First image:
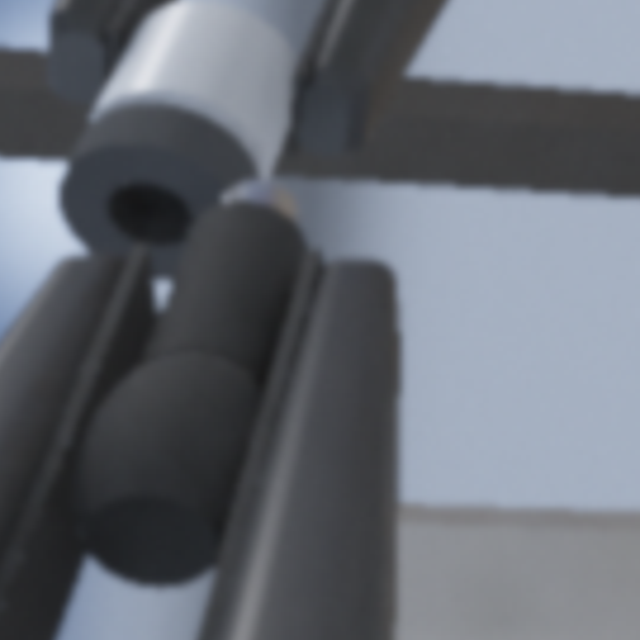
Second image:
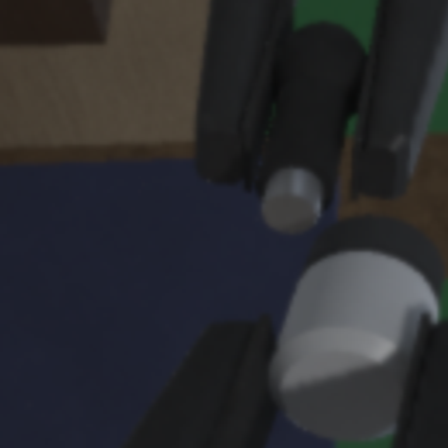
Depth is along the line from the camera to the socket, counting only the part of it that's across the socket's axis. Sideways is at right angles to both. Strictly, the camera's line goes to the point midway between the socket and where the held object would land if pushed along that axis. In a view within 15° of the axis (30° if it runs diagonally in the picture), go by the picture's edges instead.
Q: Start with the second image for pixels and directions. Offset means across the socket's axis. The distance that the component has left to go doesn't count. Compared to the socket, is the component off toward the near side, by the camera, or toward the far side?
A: Toward the near side, 2.2 mm.
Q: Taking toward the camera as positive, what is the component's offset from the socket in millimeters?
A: 2.2 mm
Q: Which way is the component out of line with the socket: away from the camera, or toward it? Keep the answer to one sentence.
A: It is out of line toward the camera.
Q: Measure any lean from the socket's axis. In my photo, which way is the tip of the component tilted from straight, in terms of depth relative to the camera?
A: Away from the camera
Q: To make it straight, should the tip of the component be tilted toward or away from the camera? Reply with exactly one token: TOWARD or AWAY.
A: TOWARD
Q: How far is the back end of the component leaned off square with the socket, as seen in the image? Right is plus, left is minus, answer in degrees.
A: -5°
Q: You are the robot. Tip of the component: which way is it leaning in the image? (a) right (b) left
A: a
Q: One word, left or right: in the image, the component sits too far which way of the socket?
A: left
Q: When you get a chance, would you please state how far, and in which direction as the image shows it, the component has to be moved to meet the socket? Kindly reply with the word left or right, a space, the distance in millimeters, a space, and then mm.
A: right 12.5 mm
